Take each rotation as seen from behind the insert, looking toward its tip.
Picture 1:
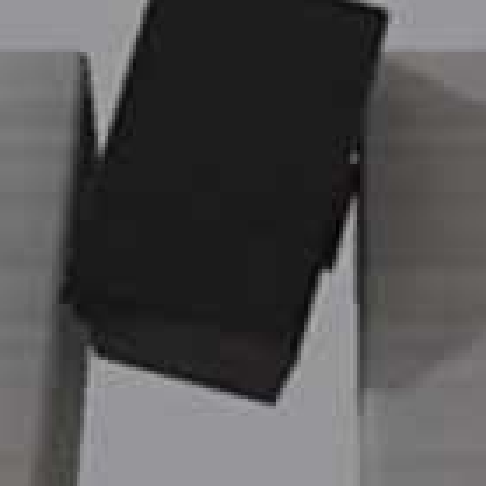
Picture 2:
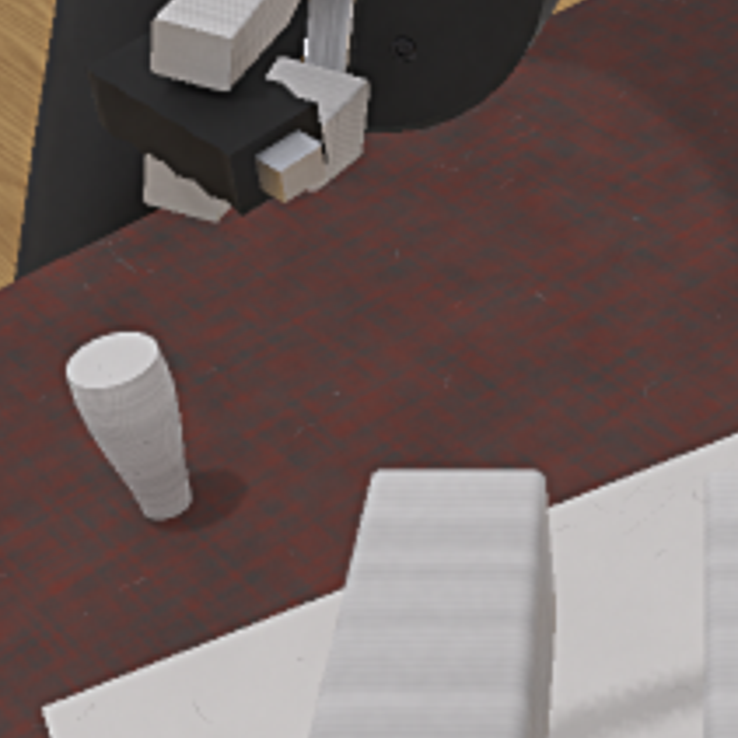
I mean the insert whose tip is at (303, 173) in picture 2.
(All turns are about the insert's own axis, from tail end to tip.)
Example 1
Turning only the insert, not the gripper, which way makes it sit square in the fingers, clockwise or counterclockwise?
counterclockwise
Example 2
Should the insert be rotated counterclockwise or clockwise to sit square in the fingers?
counterclockwise
